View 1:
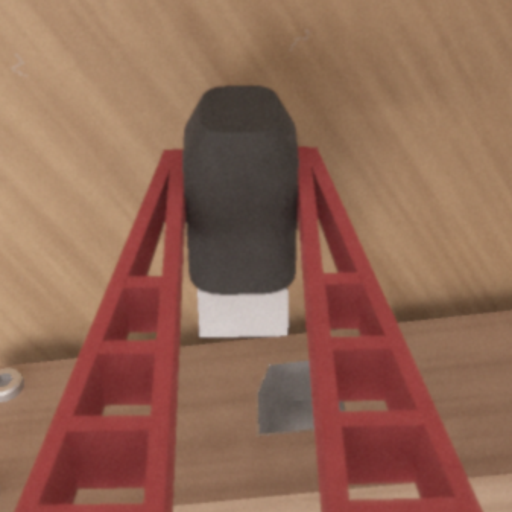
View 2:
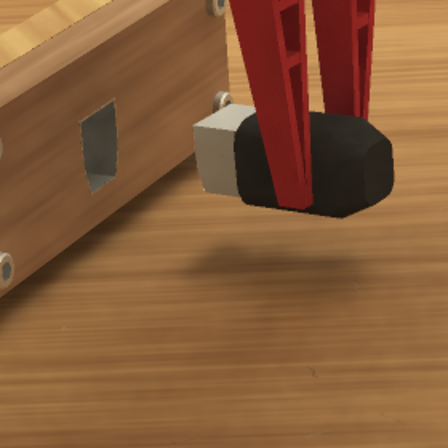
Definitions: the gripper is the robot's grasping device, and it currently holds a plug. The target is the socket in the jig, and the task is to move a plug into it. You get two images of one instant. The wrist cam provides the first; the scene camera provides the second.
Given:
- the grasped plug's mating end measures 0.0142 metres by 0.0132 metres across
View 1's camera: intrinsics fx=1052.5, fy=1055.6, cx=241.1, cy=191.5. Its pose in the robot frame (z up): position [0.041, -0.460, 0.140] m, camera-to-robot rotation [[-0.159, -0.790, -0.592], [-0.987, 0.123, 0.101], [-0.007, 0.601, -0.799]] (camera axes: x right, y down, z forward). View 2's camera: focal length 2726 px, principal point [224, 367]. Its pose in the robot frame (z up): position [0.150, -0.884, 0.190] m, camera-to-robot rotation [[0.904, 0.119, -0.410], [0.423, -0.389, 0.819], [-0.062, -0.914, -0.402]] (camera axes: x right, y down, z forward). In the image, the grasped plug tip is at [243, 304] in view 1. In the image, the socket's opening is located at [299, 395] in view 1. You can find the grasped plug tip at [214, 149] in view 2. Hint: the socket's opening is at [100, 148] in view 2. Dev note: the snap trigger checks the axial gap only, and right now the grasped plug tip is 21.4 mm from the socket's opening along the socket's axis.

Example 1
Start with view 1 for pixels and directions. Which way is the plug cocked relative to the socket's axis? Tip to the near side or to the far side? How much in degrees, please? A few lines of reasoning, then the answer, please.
If it were straight, the plug would be seen about 48° from end-on
It's seen about 46° from end-on
Its tail end leans 48 - 46 = 2° to the near side, so its tip points to the far side
Answer: Far side, 2°
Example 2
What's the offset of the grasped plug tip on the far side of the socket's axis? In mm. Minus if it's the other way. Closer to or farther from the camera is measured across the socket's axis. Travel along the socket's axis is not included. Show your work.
View 1: tip at [243, 304], socket at [299, 395]
View 2: tip at [214, 149], socket at [100, 148]
Let g be the gap along the axis, d the offset away from view 1's camera, and s the offset to the right in view 1
s ≈ -6.1 mm
In view 1 it looks 15.2 mm out along the axis: 0.67 g + 0.74 d + 0.02 s = 15.2
In view 2 it looks -1.9 mm across the axis (down is positive): 0.88 d + 0.48 s = -1.9
Solving: g = 21.6 mm, d = 1.2 mm
Answer: 1.2
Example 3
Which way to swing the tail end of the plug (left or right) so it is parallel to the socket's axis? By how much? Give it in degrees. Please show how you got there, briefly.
Tip at [243, 304]
30 mm back along its center line: [240, 147]
If it were straight, that would be at [209, 147]
The difference has a component of 30.5 px right
At about 7.19 px/mm, that's 30.5 / 7.19 = 4.2 mm
Its tail end leans asin(4.2 / 30) = 8° that way, so its tip points left
Answer: Left, 8°
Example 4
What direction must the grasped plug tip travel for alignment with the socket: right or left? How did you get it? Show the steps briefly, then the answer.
Tip at [243, 304], socket at [299, 395]
Gap along the axis ≈ 21.4 mm
Pushed straight in, it lands at [263, 397]
Its miss has a component of 36.1 px left
Scale that way ≈ 5.95 px/mm
Offset = 36.1 / 5.95 = 6.1 mm
Answer: Right
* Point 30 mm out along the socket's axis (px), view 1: [274, 260]
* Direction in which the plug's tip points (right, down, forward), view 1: [0.01, 0.79, 0.62]
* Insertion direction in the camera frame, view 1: [0.16, 0.79, 0.59]
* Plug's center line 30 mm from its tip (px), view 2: [348, 167]
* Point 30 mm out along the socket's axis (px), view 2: [241, 161]
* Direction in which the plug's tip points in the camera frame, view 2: [-0.83, -0.16, 0.53]
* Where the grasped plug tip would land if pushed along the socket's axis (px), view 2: [115, 139]
